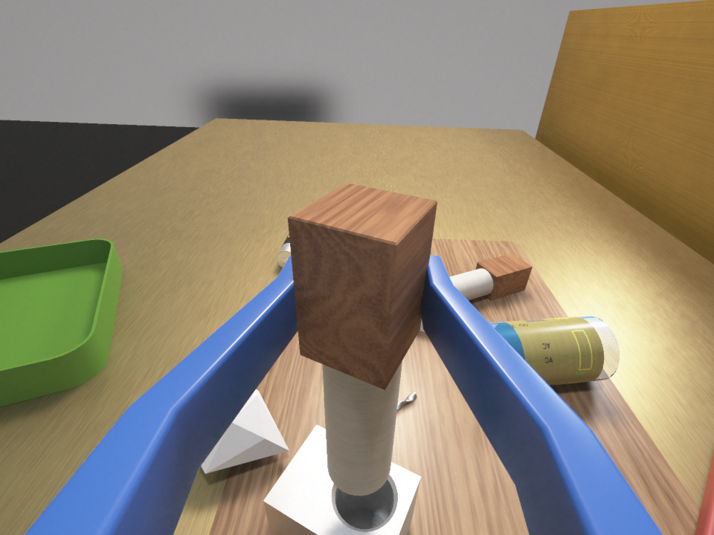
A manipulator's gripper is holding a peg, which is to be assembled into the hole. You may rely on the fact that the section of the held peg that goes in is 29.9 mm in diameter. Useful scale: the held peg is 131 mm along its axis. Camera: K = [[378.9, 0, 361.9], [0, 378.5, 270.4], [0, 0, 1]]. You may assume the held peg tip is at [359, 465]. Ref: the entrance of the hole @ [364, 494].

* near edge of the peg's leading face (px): [357, 493]
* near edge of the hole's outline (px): [363, 527]
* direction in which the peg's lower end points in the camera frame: [-0.02, 0.84, 0.53]
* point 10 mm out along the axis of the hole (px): [365, 484]
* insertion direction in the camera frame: [-0.03, 0.84, 0.54]
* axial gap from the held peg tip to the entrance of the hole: 26.1 mm
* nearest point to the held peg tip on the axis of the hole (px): [366, 465]
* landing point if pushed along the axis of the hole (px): [357, 493]

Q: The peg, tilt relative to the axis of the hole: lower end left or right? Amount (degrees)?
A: 1° right

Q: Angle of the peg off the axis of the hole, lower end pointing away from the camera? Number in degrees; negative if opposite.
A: -1
